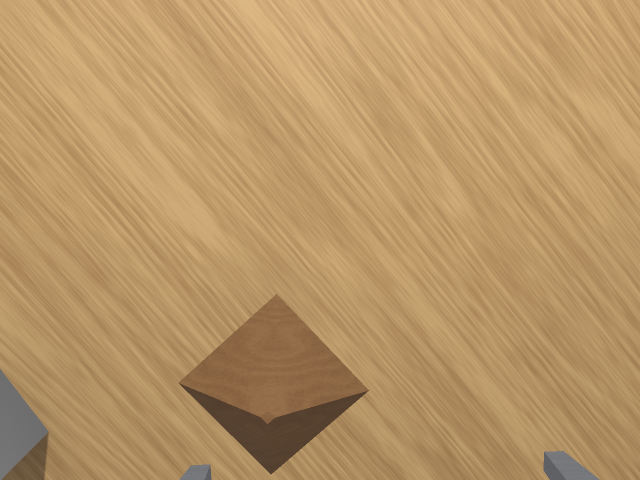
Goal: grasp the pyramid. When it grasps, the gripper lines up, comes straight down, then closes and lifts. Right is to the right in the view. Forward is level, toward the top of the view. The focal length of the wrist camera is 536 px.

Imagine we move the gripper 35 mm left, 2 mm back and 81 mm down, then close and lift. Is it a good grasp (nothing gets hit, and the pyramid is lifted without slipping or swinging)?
No.

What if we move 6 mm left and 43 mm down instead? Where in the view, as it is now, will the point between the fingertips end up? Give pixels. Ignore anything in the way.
(342, 386)

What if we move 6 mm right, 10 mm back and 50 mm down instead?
(377, 405)

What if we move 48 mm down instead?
(360, 379)

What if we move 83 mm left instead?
(5, 467)

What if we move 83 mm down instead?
(353, 341)
